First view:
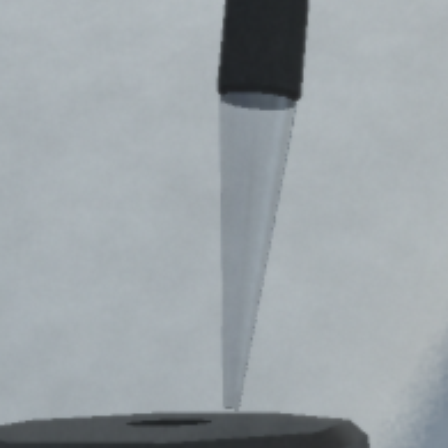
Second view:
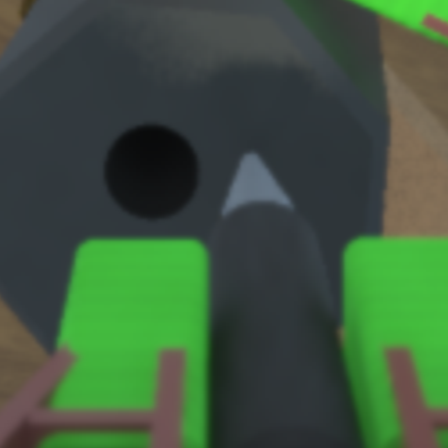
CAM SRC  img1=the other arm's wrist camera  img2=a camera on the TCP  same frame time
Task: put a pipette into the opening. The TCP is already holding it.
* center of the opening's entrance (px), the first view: [168, 422]
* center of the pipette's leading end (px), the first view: [230, 408]
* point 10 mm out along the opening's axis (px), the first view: [166, 341]
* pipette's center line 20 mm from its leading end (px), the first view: [245, 239]
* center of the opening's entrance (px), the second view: [151, 171]
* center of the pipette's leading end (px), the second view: [250, 161]
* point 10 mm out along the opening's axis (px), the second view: [142, 204]
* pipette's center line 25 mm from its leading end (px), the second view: [258, 221]
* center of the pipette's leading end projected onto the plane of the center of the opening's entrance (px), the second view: [251, 155]
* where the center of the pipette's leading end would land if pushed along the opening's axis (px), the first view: [231, 426]

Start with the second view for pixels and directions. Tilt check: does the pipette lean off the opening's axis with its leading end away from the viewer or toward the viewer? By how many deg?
away, 7°

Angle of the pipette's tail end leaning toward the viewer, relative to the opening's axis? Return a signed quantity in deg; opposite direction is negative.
7

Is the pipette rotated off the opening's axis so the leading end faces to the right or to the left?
left

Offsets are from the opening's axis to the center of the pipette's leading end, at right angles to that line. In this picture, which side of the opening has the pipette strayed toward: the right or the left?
It has strayed toward the right.

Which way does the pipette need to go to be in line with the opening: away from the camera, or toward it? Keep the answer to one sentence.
It needs to go away from the camera.

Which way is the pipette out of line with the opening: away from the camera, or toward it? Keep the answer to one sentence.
It is out of line toward the camera.
